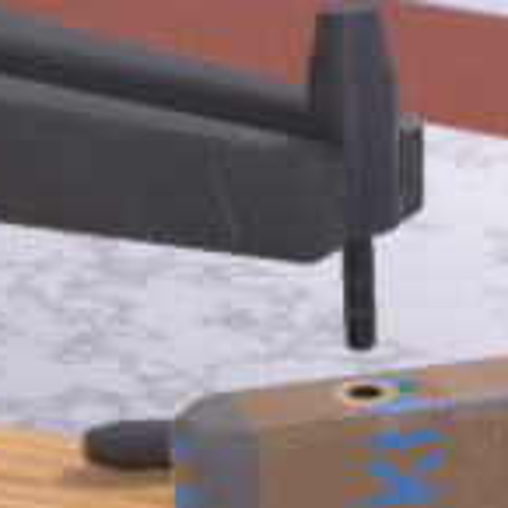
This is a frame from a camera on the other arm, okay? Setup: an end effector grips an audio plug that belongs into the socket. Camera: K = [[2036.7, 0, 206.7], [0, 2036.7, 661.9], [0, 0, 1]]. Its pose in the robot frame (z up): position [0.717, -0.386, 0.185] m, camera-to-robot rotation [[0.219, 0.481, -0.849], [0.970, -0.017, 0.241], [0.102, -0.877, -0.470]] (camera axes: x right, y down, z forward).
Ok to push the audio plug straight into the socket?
Yes. It's lined up and straight, so guide it straight in.

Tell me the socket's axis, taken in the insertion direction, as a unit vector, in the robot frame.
[0.00, 0.15, -0.99]

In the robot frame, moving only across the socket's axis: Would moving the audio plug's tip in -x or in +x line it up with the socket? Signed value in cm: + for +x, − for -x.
0.05

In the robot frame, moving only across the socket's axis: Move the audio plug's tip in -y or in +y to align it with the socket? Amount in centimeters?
+y, 0.03 cm

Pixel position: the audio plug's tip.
(361, 348)

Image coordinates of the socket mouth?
(365, 392)

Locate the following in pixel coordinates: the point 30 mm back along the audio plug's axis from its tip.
(350, 71)

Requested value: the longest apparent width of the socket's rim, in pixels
37 px

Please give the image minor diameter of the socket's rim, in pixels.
14 px

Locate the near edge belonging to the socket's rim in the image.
(365, 399)

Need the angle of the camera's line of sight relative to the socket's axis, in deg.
67°

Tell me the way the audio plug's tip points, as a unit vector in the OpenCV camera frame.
[0.07, 0.85, 0.52]

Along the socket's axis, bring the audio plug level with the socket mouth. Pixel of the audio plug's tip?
(361, 391)
